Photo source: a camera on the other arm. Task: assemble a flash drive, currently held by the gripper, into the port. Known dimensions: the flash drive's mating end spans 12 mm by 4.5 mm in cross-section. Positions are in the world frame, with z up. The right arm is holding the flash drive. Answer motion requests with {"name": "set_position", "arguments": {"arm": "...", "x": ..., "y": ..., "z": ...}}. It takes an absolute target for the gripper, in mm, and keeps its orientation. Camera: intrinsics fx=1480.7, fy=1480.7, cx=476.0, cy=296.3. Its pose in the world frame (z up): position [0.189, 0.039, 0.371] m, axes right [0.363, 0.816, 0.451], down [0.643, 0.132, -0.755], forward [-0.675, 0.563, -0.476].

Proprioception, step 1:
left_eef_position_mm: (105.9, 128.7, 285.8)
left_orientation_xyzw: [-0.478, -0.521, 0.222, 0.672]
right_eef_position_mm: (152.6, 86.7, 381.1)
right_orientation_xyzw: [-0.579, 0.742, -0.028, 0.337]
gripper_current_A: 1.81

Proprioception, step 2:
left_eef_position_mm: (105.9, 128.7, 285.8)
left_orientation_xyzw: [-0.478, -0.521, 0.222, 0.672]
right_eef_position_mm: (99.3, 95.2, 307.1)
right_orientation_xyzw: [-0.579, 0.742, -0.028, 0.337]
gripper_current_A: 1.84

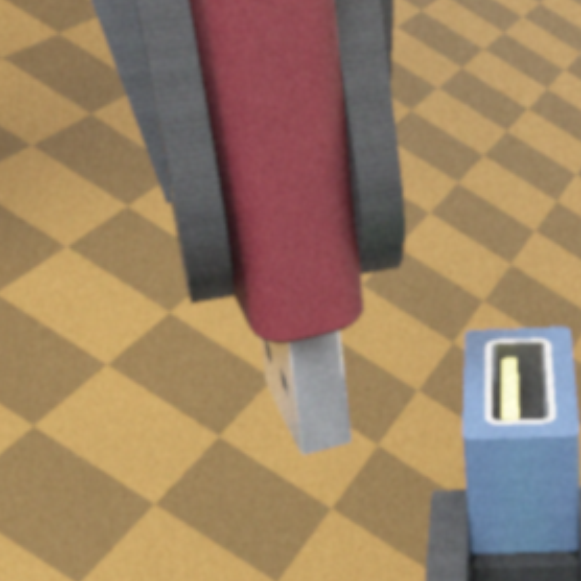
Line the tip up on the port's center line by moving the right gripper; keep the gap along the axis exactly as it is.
{"name": "set_position", "arguments": {"arm": "right", "x": 100.4, "y": 112.7, "z": 316.2}}
